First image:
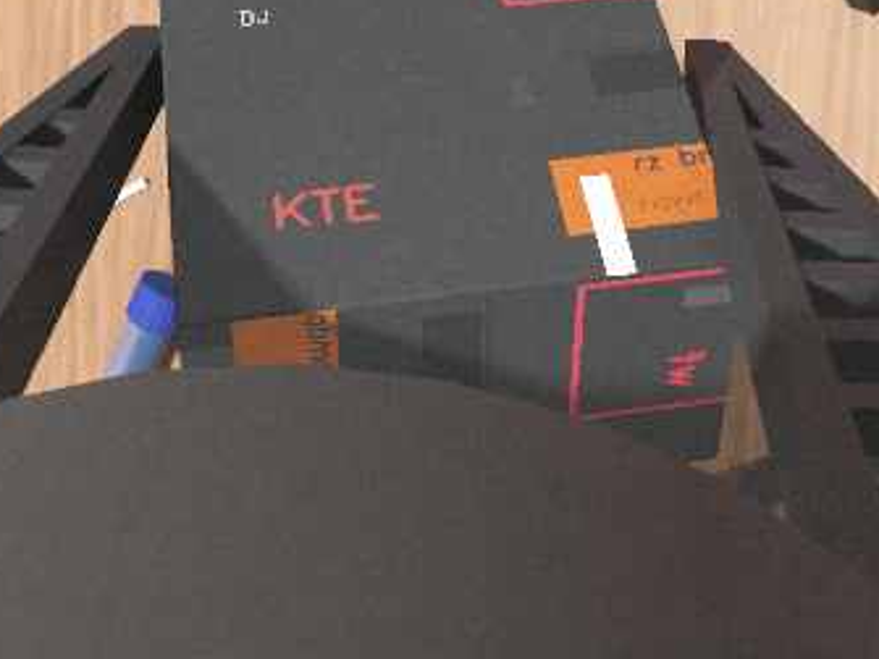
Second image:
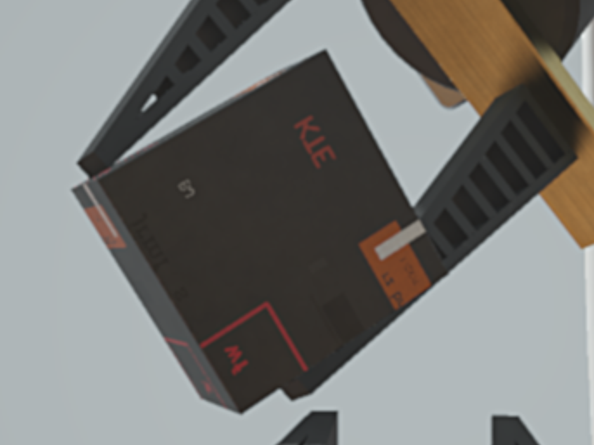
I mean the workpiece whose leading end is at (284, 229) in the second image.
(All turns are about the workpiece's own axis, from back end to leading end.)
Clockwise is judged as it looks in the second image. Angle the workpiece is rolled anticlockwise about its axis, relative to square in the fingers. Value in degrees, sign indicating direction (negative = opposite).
-11
